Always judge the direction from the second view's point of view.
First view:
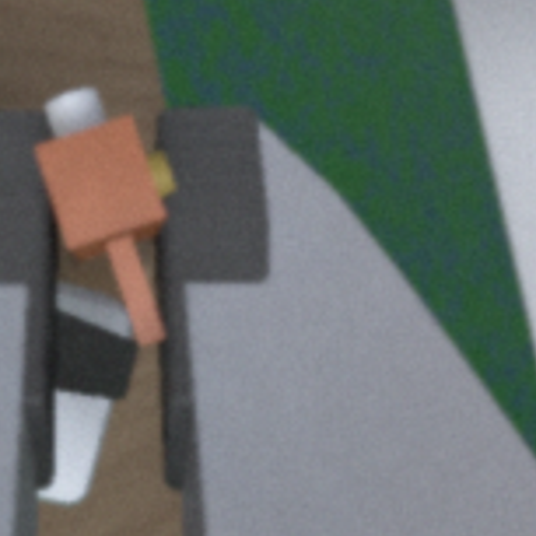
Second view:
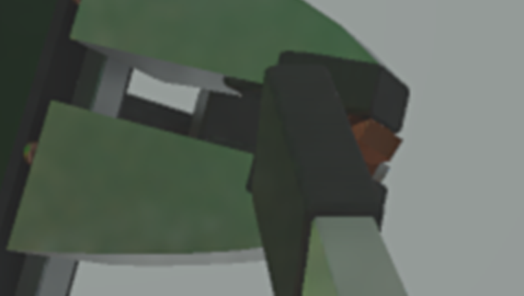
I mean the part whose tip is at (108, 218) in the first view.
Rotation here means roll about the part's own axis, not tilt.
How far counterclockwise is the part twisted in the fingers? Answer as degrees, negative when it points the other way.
-18
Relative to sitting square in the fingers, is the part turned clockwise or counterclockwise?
clockwise
